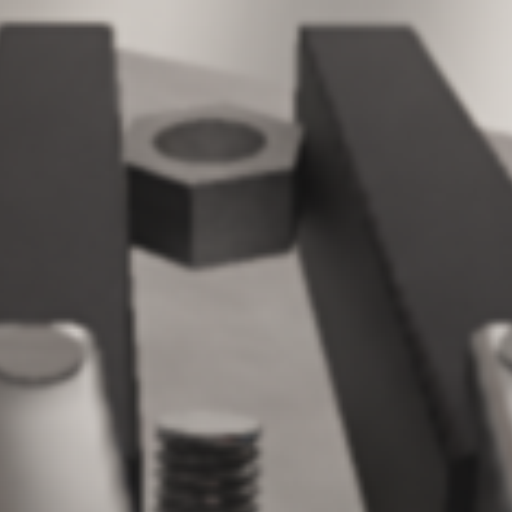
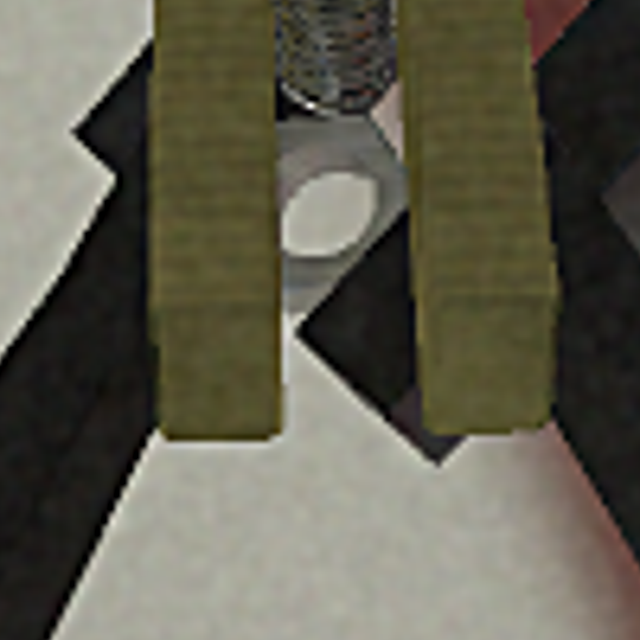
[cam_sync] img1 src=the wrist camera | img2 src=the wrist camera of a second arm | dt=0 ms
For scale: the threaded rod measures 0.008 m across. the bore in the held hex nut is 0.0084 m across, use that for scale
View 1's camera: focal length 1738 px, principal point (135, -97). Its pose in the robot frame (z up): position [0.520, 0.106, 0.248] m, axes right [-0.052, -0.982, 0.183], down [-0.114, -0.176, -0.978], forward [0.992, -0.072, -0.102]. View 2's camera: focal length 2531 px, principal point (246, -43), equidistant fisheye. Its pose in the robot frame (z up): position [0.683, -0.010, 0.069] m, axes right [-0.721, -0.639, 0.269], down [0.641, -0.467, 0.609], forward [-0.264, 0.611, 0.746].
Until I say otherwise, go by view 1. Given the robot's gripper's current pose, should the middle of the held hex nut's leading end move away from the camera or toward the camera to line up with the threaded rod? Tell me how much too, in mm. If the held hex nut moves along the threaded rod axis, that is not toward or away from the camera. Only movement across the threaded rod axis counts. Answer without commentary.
1.6 mm toward
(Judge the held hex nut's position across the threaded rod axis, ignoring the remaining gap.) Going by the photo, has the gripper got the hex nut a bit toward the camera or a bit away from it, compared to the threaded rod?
A bit away from the camera, 1.6 mm.
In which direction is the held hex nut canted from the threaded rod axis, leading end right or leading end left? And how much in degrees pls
2° right
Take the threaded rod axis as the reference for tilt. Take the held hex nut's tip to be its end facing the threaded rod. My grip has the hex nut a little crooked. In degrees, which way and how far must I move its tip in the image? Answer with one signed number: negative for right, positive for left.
2°
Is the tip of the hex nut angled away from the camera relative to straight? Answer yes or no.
yes
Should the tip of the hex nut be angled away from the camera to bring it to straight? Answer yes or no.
no
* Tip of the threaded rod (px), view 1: (208, 422)
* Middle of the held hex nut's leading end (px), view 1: (210, 227)
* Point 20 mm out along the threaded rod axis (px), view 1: (216, 141)
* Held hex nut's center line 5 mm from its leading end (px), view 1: (209, 164)
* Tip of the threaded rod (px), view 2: (332, 67)
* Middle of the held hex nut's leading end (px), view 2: (317, 199)
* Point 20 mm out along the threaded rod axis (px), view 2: (334, 237)
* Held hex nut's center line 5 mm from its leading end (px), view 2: (331, 220)
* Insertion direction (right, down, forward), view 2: [-0.04, -0.65, -0.76]
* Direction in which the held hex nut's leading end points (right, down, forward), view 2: [-0.23, -0.39, -0.89]
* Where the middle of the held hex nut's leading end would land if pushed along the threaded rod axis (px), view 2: (314, 79)
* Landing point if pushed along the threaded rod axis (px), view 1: (205, 418)
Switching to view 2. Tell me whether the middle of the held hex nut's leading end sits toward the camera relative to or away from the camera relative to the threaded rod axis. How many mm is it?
1.0 mm toward
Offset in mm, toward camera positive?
1.0 mm
